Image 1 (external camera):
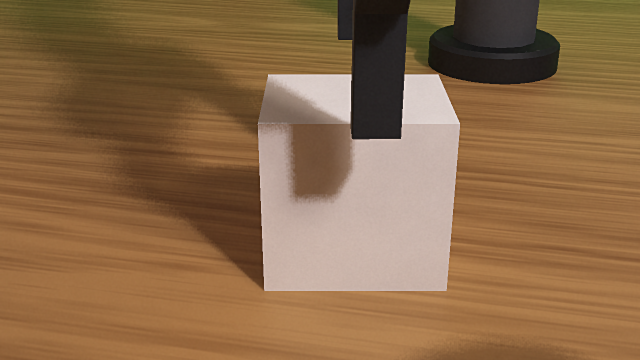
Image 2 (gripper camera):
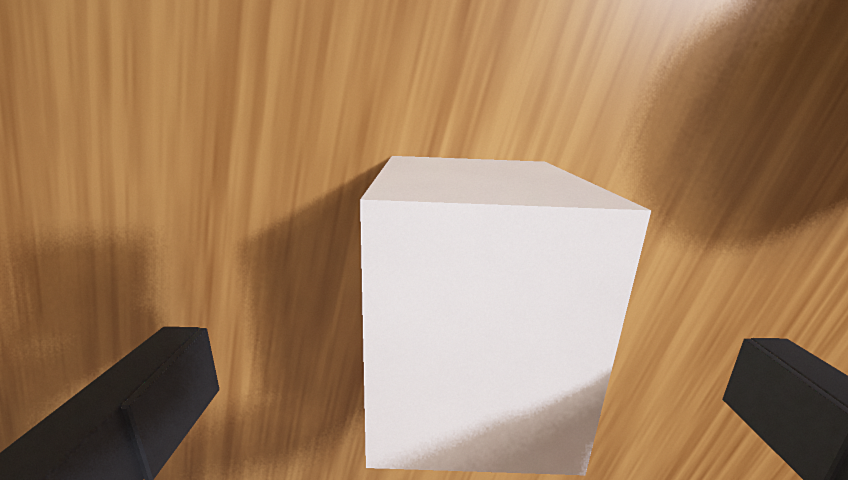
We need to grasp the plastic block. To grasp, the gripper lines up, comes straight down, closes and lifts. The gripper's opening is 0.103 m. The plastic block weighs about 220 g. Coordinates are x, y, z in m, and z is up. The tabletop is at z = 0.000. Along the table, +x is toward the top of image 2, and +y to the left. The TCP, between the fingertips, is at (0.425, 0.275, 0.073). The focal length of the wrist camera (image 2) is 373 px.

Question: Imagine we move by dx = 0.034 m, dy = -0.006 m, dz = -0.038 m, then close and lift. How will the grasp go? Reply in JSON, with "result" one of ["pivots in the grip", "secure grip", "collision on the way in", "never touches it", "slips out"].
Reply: {"result": "secure grip"}

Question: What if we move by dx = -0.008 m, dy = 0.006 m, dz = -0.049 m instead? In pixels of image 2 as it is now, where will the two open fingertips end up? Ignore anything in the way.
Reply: (281, 285) and (592, 291)

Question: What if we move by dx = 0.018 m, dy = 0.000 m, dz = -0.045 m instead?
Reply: (284, 213) and (631, 220)
